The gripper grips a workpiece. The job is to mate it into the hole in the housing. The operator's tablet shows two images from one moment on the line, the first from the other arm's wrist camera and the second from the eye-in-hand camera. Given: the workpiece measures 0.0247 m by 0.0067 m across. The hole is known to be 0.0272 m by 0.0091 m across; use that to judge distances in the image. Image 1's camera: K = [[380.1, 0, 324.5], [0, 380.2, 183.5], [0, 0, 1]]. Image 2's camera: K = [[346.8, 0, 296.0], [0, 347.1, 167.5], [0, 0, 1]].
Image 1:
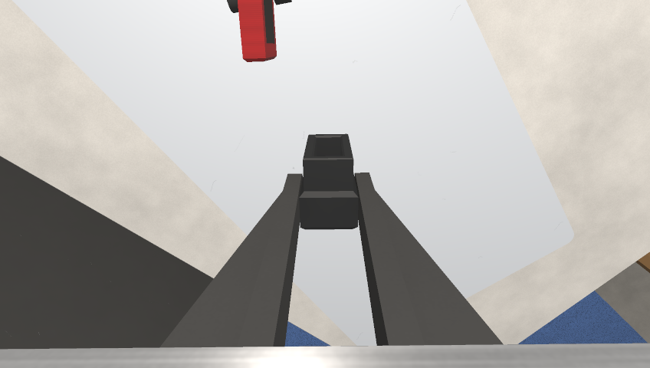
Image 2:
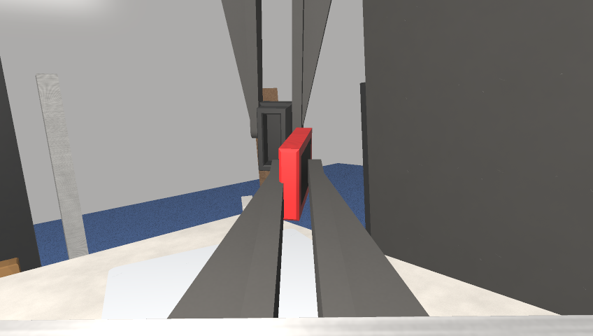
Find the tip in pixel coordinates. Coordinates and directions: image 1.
(261, 60)

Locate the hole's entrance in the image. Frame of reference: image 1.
(328, 144)

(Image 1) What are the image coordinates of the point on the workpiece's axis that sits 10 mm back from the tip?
(259, 26)

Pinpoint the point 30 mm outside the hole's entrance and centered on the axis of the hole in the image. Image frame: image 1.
(327, 52)

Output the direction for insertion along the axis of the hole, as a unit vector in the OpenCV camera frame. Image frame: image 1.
[0.02, 0.94, 0.34]

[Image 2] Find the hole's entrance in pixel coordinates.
(271, 140)

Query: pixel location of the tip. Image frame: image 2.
(304, 155)

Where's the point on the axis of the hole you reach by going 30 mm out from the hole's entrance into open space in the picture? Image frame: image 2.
(256, 154)

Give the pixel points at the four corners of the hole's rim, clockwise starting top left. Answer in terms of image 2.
(262, 114), (279, 114), (280, 166), (263, 165)

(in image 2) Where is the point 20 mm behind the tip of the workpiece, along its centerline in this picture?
(298, 168)

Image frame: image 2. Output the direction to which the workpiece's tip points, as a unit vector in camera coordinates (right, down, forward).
[0.15, -0.28, 0.95]

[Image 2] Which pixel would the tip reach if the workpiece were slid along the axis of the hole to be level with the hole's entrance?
(311, 142)

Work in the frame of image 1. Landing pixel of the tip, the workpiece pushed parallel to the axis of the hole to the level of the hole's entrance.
(267, 145)

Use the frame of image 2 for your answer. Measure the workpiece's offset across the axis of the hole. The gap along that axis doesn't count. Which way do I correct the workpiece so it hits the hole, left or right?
left

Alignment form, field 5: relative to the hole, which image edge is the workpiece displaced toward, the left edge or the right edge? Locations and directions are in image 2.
Right edge

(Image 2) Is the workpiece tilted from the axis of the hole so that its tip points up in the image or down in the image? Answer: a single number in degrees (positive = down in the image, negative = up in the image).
0

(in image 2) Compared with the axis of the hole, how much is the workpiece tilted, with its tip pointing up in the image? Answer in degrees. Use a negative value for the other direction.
0

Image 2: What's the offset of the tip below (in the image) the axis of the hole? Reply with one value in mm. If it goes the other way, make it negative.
0.1
